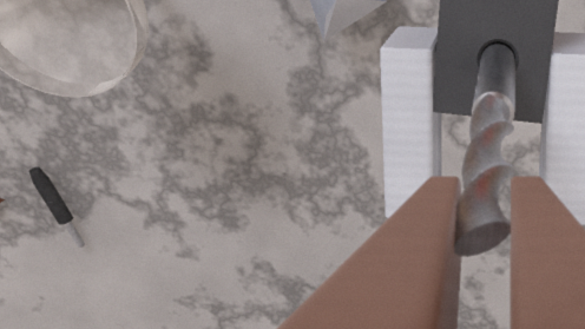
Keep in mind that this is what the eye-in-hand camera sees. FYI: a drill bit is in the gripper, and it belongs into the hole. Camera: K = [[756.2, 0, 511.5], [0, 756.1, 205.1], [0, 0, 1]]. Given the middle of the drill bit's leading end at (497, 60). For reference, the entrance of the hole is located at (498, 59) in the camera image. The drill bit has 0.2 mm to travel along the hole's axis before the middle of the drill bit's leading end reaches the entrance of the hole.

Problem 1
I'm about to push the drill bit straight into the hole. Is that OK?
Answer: Yes. It's lined up and straight, so guide it straight in.

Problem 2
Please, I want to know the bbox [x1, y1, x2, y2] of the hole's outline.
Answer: [480, 42, 515, 77]

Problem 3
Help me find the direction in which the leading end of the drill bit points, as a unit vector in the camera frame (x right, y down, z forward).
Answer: [0.00, -0.41, 0.91]

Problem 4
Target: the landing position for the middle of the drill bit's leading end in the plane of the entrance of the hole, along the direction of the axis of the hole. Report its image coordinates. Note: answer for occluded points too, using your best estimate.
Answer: (497, 60)

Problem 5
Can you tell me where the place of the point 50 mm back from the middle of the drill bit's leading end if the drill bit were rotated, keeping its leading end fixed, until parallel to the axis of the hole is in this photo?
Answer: (491, 145)
